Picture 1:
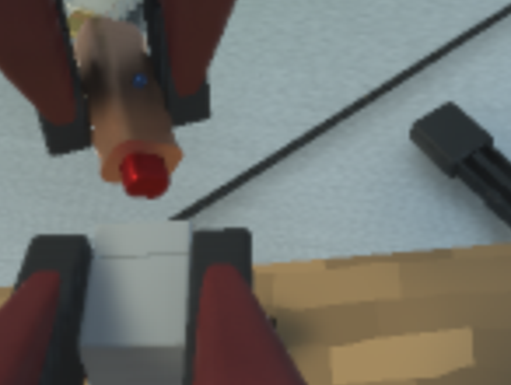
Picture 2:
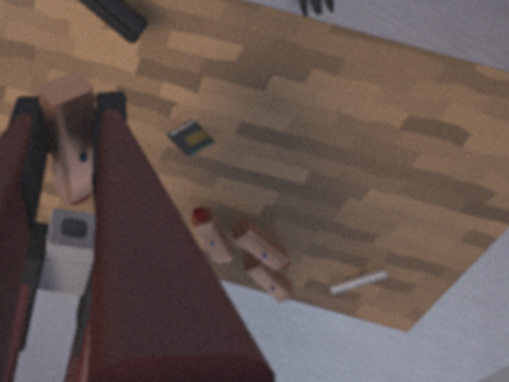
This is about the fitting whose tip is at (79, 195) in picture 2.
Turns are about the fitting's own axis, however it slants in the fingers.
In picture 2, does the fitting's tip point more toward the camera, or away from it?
Away
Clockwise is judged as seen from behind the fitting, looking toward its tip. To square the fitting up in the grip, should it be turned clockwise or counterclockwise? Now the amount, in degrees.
Clockwise, 31°
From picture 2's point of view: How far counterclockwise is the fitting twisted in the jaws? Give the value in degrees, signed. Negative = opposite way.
31
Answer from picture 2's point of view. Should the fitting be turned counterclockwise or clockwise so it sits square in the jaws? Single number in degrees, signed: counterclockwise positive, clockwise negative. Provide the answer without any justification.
-31
